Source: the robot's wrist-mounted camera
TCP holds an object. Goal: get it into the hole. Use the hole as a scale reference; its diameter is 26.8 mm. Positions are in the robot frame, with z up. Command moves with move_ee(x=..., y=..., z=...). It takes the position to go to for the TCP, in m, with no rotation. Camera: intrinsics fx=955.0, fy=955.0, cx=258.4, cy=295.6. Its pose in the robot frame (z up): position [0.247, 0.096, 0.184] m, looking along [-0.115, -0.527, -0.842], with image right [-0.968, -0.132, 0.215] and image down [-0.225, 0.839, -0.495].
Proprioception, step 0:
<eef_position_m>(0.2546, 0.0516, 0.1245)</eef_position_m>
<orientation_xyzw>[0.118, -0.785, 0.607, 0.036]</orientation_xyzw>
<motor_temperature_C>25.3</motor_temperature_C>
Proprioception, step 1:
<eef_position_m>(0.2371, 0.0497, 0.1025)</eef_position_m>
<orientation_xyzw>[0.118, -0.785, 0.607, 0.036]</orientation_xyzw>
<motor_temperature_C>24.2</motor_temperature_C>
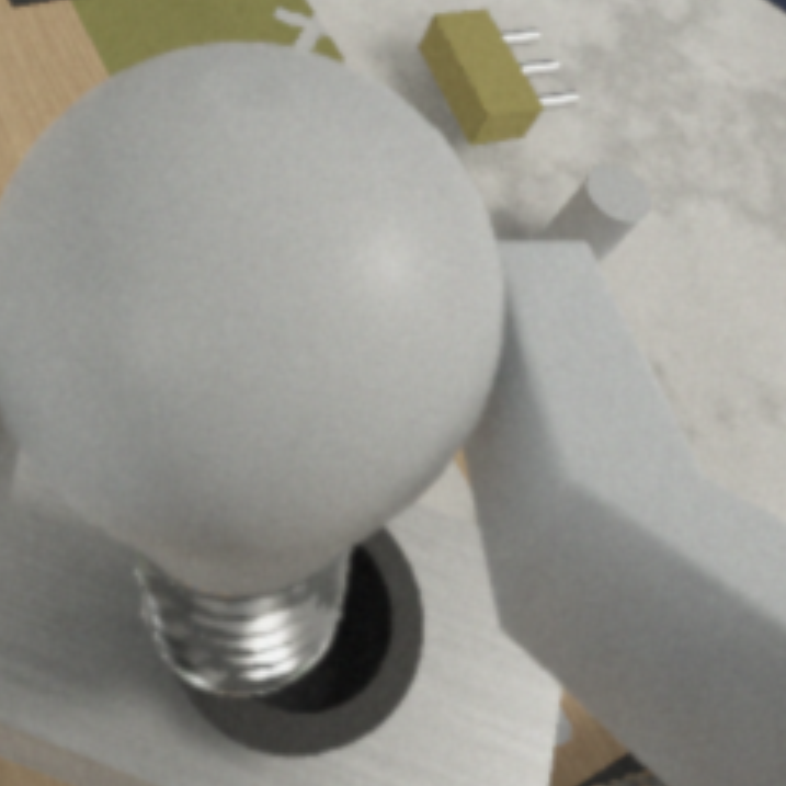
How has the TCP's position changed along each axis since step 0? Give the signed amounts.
(-0.0175, -0.0019, -0.0220)
